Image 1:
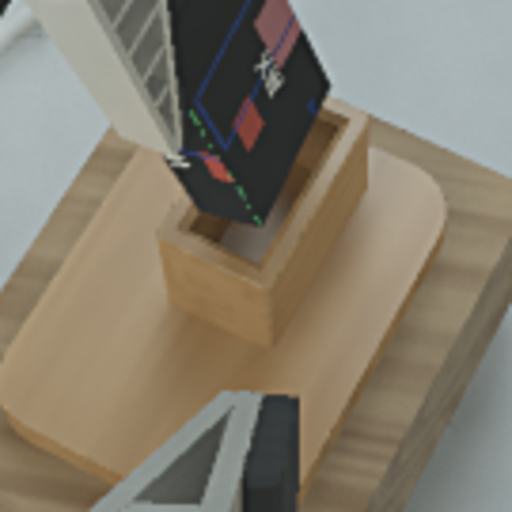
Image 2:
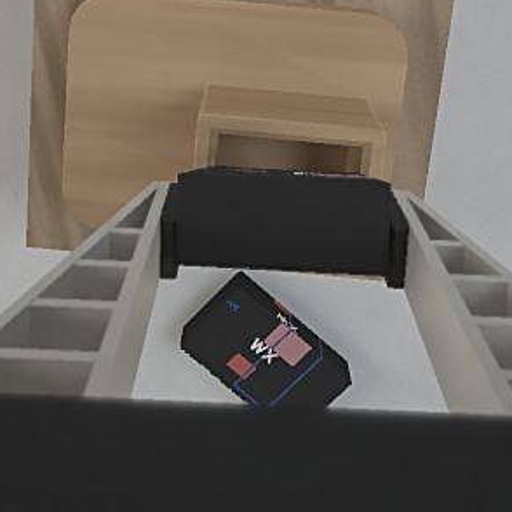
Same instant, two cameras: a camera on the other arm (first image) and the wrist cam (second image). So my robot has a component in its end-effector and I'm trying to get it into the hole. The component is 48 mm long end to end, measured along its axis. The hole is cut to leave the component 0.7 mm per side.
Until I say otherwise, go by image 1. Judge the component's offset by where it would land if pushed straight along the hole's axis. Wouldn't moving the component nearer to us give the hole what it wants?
No
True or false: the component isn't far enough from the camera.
True
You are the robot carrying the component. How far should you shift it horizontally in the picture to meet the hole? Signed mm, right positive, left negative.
-0.7 mm
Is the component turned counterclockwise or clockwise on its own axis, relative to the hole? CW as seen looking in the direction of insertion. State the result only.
counterclockwise
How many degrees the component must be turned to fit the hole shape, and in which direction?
3° clockwise
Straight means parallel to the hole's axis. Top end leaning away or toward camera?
away
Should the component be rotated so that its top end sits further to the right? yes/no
yes
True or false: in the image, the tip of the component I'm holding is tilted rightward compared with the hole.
True
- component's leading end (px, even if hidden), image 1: (267, 150)
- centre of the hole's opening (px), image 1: (264, 173)
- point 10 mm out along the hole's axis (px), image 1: (263, 145)
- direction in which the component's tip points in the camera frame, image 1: [0.27, 0.52, 0.81]
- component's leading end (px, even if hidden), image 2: (281, 201)
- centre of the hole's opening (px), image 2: (287, 174)
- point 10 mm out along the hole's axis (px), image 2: (289, 191)
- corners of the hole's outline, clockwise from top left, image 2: (217, 135), (364, 149), (355, 212), (211, 199)
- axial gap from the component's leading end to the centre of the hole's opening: 11.4 mm
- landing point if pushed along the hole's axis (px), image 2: (280, 181)
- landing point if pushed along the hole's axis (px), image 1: (269, 183)
